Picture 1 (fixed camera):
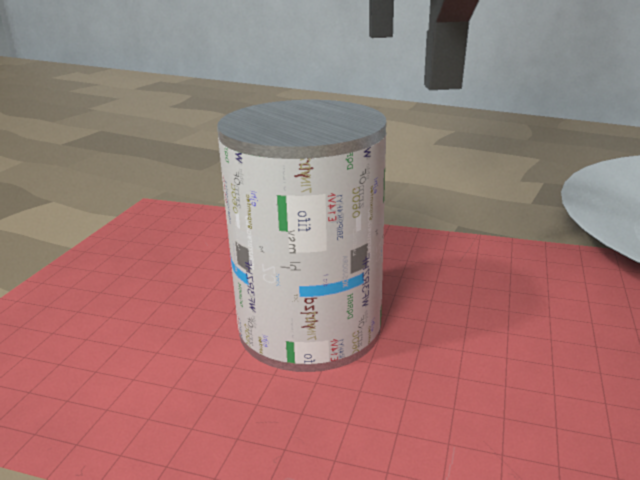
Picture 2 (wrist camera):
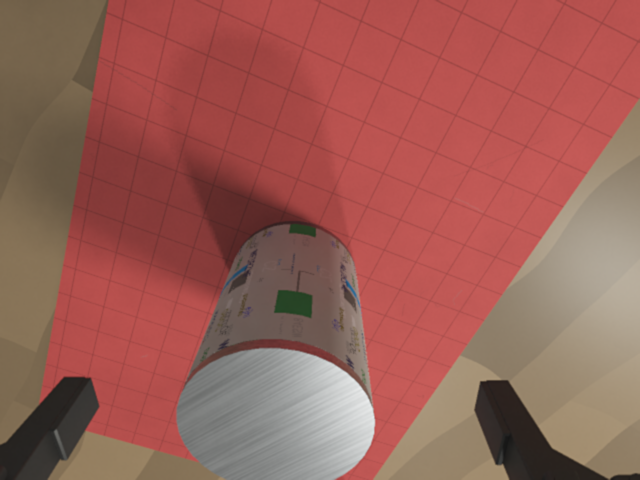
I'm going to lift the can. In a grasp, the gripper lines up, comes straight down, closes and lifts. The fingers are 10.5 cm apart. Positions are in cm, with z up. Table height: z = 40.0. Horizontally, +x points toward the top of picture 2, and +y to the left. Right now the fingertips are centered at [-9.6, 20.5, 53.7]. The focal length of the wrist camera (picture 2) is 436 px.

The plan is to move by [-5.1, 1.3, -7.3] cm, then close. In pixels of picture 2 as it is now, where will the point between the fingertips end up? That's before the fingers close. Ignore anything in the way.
[274, 358]

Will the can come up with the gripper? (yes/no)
yes

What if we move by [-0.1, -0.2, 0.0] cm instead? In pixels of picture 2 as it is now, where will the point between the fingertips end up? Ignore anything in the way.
[291, 395]

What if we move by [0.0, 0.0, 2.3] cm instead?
[276, 469]
